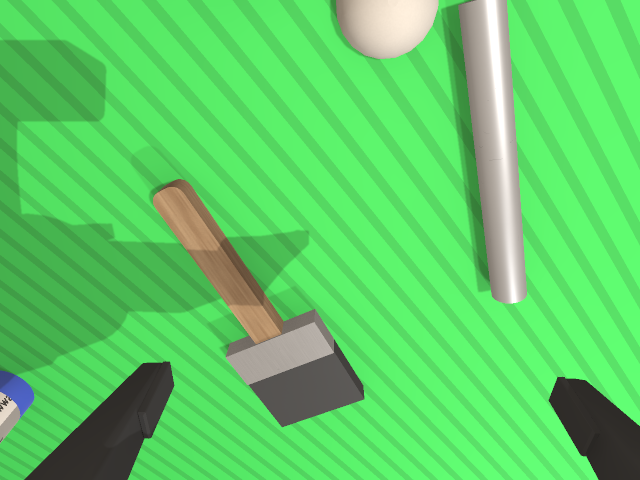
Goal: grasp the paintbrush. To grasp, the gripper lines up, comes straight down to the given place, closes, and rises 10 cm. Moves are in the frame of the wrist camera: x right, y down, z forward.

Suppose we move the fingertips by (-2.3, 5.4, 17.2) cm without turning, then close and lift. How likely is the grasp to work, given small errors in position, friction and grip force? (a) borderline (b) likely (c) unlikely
b
